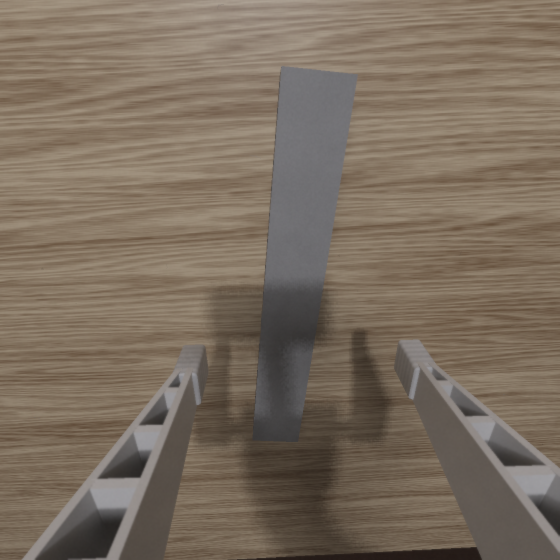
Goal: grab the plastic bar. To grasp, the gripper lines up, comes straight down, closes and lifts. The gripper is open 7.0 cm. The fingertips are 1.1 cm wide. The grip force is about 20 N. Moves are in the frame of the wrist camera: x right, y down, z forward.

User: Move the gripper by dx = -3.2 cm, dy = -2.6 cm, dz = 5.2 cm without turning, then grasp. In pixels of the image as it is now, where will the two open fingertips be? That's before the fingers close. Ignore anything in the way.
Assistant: [168, 286] and [301, 283]

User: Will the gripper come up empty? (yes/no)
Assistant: yes

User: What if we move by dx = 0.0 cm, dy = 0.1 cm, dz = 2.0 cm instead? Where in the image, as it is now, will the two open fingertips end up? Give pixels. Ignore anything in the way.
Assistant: [217, 349] and [379, 346]

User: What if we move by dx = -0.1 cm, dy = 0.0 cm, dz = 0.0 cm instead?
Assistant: [203, 359] and [391, 354]
